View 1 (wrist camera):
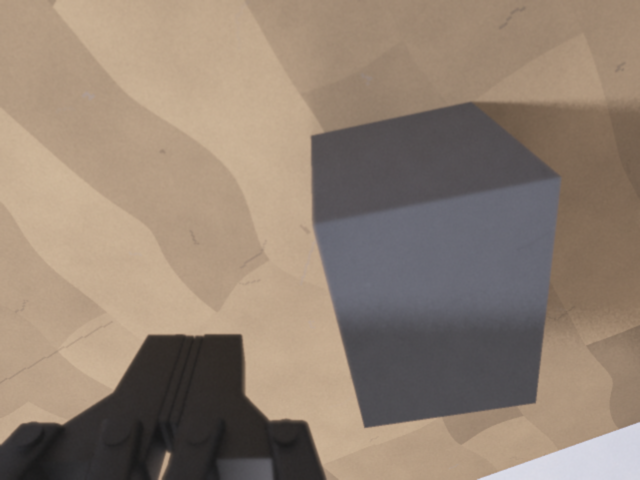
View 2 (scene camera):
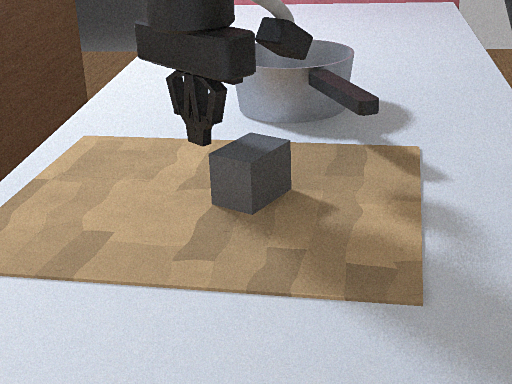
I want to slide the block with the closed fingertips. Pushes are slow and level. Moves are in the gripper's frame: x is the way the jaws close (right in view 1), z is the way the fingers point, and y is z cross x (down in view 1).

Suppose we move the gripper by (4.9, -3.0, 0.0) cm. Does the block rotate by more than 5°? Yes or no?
Yes

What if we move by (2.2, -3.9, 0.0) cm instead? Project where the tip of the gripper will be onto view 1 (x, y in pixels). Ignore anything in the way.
(289, 202)

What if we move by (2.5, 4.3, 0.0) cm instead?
(304, 452)
